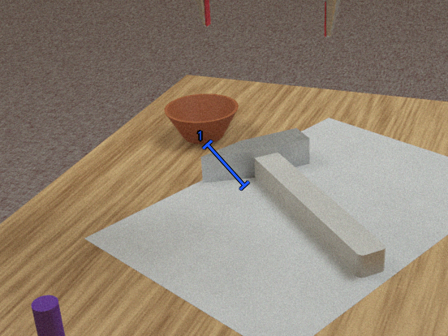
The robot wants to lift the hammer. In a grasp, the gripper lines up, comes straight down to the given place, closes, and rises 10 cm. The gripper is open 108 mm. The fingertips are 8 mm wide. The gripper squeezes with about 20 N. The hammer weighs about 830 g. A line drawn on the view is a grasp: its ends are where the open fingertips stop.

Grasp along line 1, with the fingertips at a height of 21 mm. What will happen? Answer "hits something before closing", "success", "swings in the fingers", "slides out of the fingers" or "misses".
swings in the fingers
